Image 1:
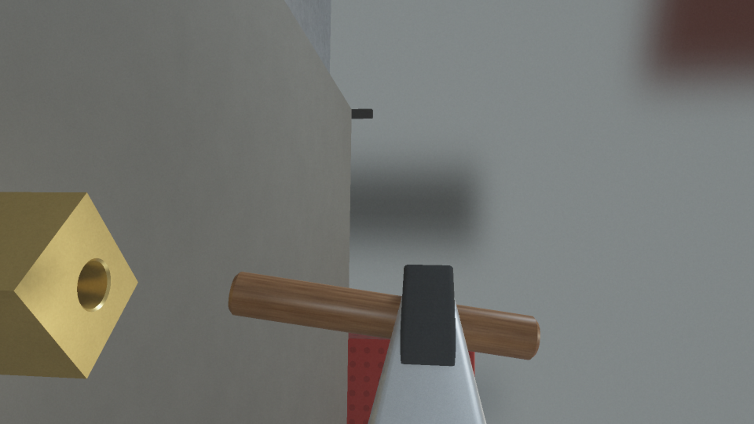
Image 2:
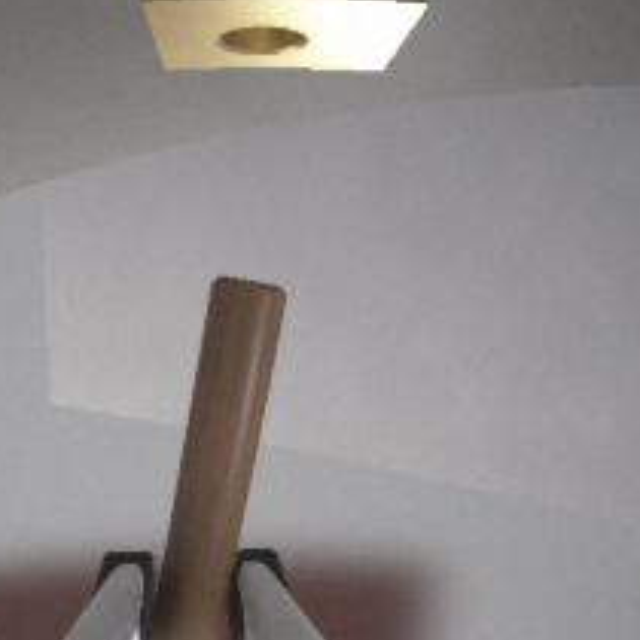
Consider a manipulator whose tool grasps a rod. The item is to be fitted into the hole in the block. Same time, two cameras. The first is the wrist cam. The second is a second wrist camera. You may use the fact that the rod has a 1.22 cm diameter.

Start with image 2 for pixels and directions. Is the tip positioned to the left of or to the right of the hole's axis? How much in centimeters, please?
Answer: 0.31 cm left
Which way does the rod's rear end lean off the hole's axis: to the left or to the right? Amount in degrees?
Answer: 10.9 deg left
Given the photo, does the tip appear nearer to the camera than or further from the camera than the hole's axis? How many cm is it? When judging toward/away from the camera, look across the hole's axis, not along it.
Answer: 0.09 cm further
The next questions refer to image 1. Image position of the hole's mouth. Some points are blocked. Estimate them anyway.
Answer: (94, 284)
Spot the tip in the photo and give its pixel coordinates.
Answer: (233, 292)
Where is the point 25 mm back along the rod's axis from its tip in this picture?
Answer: (321, 306)
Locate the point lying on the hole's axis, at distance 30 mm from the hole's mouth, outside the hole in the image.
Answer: (196, 287)
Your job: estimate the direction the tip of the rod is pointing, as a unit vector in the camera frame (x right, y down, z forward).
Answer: [-0.99, -0.15, -0.01]
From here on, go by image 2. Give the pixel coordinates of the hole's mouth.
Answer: (262, 41)
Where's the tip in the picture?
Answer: (250, 281)
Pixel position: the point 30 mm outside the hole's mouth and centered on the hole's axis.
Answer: (269, 220)
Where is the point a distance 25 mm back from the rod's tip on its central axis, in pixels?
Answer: (223, 432)
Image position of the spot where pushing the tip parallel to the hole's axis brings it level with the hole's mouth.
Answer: (243, 43)
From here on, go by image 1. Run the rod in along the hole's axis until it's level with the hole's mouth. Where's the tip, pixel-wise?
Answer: (100, 288)
